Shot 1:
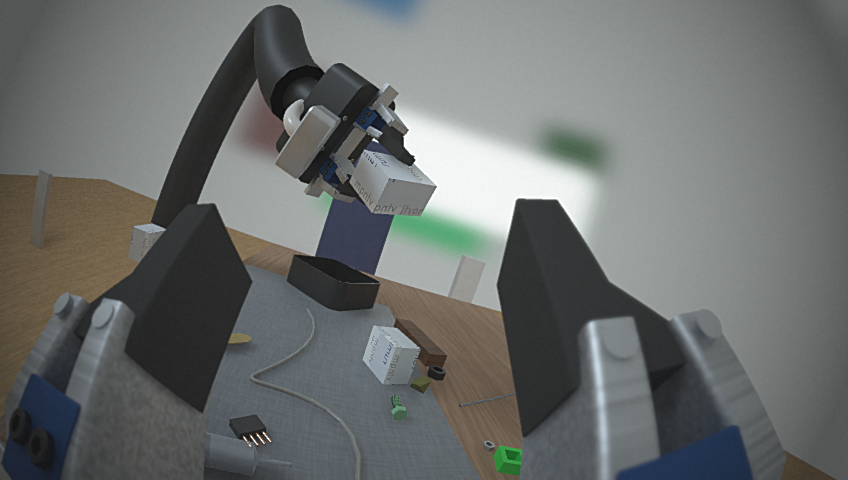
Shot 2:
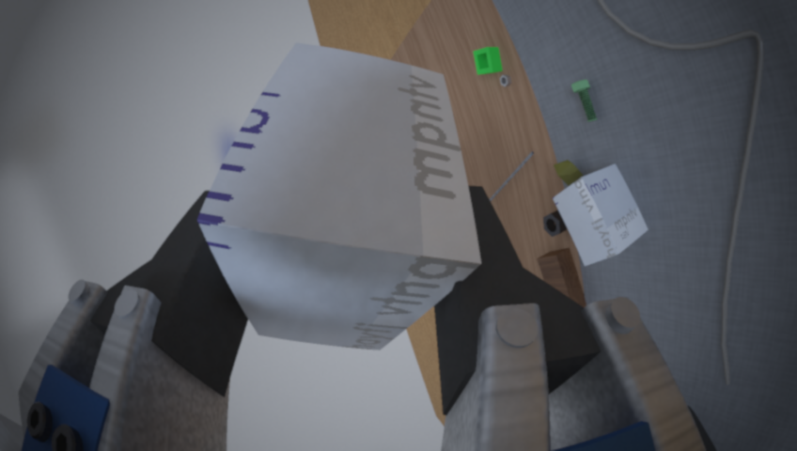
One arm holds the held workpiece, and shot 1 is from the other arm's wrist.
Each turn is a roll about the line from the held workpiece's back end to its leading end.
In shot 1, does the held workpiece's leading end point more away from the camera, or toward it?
toward
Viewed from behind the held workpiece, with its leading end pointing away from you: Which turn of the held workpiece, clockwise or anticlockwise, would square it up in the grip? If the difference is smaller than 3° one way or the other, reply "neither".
anticlockwise
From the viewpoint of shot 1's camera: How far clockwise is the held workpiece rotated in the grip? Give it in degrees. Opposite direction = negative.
-16.1
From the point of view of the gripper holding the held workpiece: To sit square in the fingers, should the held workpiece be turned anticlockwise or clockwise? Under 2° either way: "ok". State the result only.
anticlockwise
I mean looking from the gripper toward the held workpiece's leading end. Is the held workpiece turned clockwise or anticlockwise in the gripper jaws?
clockwise
